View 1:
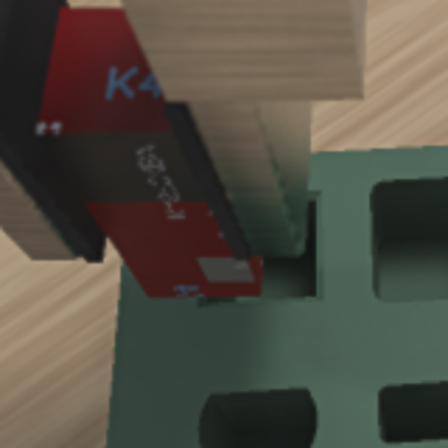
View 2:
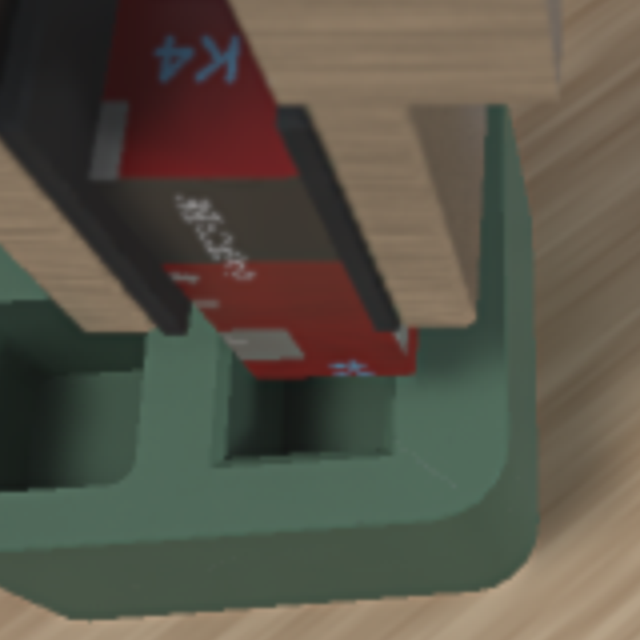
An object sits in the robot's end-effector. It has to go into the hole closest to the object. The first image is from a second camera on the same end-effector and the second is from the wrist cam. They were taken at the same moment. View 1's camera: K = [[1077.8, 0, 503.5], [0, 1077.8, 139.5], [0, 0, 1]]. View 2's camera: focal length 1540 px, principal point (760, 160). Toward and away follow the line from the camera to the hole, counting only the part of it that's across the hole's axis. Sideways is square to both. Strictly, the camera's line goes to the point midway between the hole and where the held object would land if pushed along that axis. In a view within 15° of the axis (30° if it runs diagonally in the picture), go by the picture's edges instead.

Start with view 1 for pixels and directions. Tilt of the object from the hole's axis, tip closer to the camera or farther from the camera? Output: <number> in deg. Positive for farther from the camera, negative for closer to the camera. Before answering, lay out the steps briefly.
Tip at (209, 246)
50 mm back along its center line: (127, 73)
If it were straight, that would be at (125, 76)
The difference has a component of 1.9 px farther from the camera
At about 7.29 px/mm, that's 1.9 / 7.29 = 0.3 mm
Its top leans asin(0.3 / 50) = 0° that way
=> 0
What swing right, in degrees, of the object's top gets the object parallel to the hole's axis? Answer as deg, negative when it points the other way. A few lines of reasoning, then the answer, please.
Tip at (209, 246)
50 mm back along its center line: (127, 73)
If it were straight, that would be at (125, 76)
The difference has a component of 2.8 px right
At about 9.15 px/mm, that's 2.8 / 9.15 = 0.3 mm
Its top leans asin(0.3 / 50) = 0° that way
=> 0
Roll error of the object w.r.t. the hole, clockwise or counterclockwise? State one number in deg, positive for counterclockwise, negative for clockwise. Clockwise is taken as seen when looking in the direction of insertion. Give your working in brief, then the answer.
Across its tip, its midline runs from (154, 246) to (264, 245)
Matched to the hole, that would run from (154, 249) to (264, 242)
So it's rolled about 3° clockwise
=> -3
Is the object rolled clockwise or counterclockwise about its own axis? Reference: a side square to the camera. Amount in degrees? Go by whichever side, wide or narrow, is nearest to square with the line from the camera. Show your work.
Across its tip, its midline runs from (154, 246) to (264, 245)
Square to the camera, that would run from (158, 270) to (260, 222)
So it's rolled about 28° clockwise
=> 28° clockwise
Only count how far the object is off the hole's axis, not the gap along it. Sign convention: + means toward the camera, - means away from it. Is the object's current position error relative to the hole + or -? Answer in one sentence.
The error is +.
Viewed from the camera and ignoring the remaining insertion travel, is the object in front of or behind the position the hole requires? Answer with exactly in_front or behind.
in_front
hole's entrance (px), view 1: (261, 247)
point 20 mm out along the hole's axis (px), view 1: (241, 196)
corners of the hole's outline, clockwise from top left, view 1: (210, 202), (315, 196), (315, 294), (205, 301)
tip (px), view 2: (342, 302)
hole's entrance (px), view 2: (305, 375)
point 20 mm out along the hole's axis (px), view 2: (264, 315)
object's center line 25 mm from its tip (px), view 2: (290, 211)
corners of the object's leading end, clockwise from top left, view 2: (271, 232), (424, 229), (415, 374), (256, 377)
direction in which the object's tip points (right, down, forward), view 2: [-0.05, 0.42, 0.90]
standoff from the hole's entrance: 11.6 mm
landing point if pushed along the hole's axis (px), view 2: (361, 337)
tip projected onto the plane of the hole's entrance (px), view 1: (223, 273)
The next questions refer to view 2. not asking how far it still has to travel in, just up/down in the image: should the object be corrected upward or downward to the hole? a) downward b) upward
a
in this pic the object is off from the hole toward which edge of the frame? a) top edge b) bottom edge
a
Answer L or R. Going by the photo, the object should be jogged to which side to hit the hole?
L
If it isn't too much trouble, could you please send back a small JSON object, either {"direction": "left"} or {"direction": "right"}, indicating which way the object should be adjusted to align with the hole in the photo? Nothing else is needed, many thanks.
{"direction": "left"}
